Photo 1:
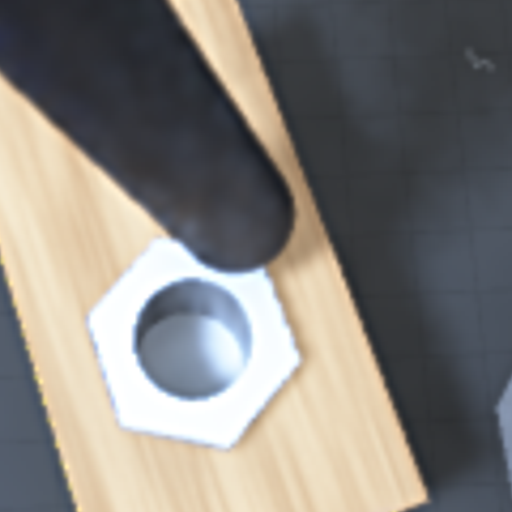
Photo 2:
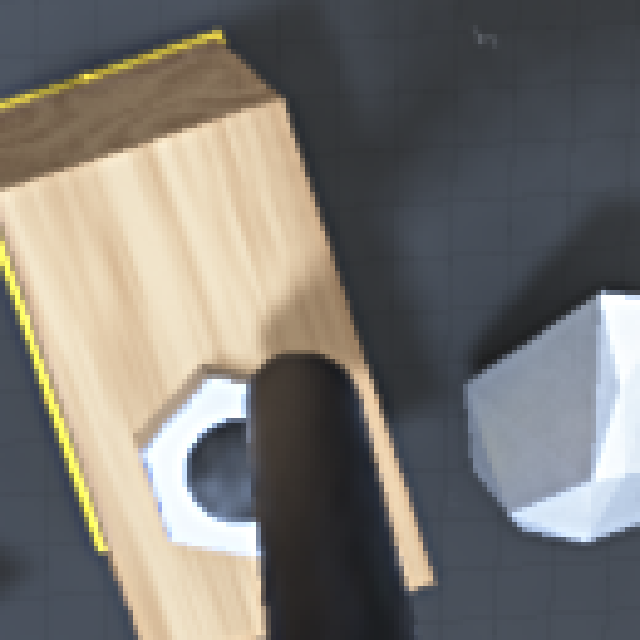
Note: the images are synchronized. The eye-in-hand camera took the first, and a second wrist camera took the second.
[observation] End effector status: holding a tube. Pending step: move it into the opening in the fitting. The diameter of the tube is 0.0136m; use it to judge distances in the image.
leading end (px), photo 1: (235, 213)
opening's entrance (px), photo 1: (192, 339)
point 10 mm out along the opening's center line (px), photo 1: (194, 324)
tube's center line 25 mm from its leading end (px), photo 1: (189, 158)
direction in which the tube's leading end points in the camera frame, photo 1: [0.23, 0.39, 0.90]
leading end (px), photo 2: (303, 406)
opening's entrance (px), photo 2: (240, 471)
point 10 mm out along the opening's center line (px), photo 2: (262, 510)
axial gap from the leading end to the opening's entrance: 8.9 mm
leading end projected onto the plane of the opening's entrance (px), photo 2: (281, 375)
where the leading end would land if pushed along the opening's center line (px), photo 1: (231, 230)
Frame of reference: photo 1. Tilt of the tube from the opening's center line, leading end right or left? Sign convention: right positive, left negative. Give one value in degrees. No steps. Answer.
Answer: 13
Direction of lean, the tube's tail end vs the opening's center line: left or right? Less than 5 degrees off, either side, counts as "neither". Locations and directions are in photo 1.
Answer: left
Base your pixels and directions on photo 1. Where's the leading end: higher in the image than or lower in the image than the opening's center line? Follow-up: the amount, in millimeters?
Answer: 12.3 mm higher
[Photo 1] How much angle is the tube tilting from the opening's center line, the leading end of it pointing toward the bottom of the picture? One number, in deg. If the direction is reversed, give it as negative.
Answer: 0
